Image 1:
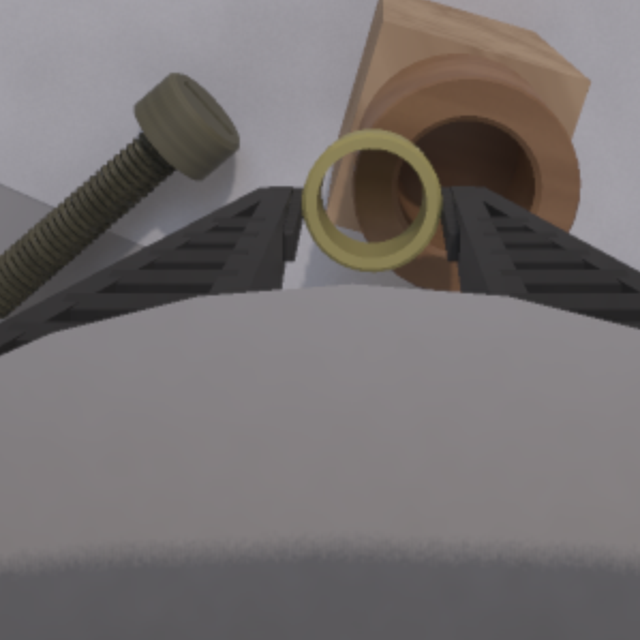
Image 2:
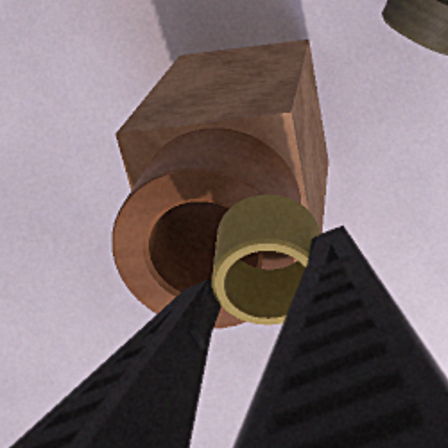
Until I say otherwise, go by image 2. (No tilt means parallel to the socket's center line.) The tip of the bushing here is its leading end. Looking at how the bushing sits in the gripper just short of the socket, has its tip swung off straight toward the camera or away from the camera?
Its tip has swung 8° toward the camera.
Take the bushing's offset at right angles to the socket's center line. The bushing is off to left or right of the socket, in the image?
Right
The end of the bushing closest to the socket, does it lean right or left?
It leans left.
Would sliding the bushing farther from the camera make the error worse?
No
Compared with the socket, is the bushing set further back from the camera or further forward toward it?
Further forward
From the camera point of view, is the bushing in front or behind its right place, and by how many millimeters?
In front, 9.1 mm
